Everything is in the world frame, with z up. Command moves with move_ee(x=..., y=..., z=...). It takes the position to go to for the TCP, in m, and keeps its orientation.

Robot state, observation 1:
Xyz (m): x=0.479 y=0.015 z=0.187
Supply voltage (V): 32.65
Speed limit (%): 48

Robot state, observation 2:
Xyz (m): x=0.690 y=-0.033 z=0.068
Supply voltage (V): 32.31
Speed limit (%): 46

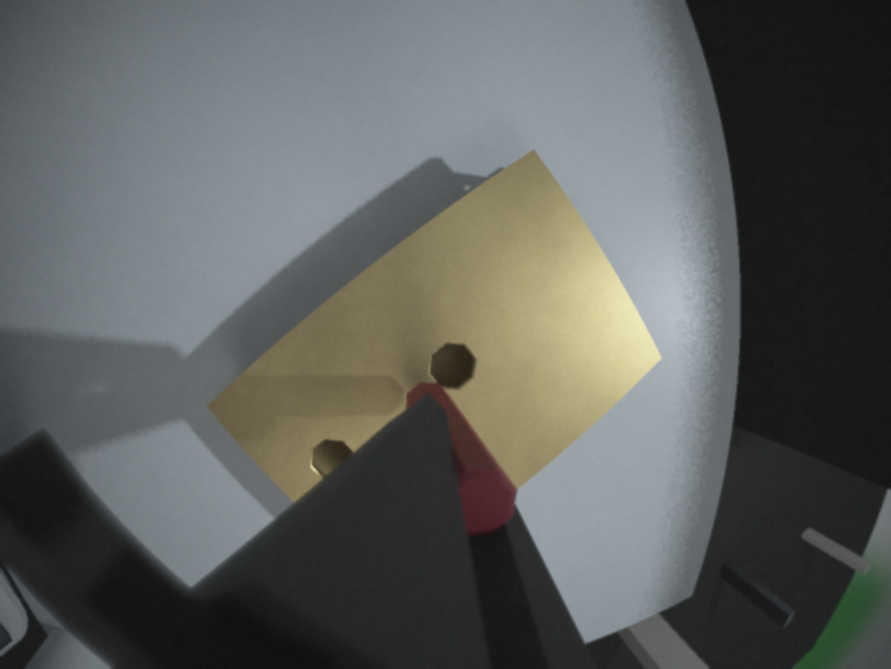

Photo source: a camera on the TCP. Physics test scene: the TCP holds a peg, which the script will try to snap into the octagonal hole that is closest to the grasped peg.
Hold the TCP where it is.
move_ee(x=0.690, y=-0.033, z=0.068)

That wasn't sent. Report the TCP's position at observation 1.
x=0.479 y=0.015 z=0.187
